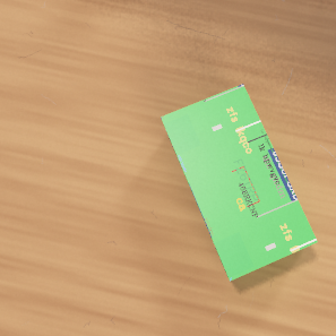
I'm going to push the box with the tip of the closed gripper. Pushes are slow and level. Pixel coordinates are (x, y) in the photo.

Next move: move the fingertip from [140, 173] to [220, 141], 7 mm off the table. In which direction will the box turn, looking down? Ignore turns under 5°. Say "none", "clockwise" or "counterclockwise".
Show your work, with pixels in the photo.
In the photo, it goes mostly right.
The center of mass is at [235, 183].
The push's line passes above the center of mass.
Pushing right, above the center of mass, turns it clockwise.
Answer: clockwise
